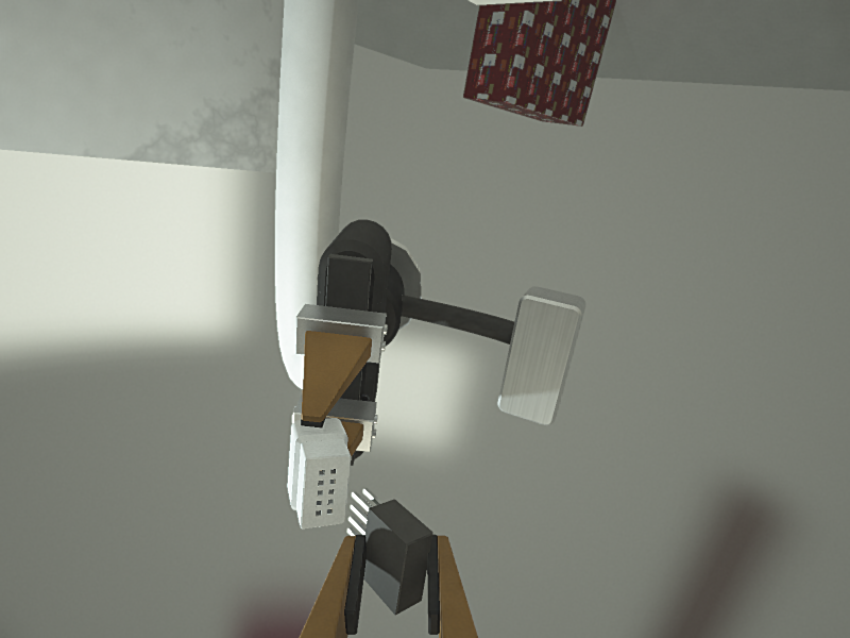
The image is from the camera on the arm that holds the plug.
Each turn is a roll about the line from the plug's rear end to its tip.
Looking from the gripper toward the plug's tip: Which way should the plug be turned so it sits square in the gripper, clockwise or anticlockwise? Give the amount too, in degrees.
anticlockwise, 10°
